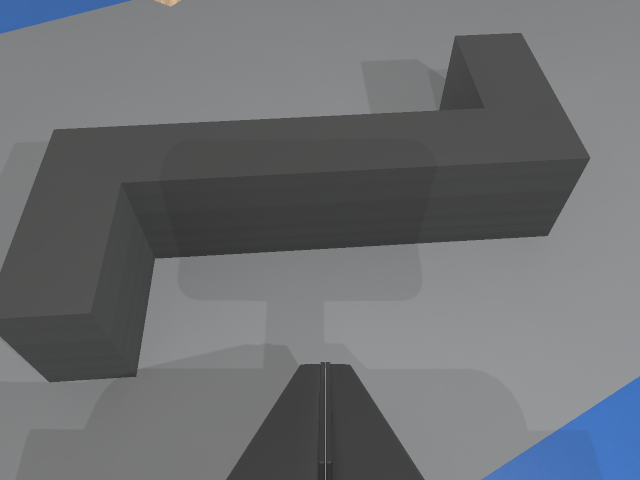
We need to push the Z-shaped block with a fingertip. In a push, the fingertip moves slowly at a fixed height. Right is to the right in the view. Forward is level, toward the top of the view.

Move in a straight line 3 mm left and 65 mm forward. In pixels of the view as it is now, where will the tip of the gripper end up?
(315, 169)

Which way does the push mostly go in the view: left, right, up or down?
up

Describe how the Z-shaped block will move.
It slides along with almost no turn.
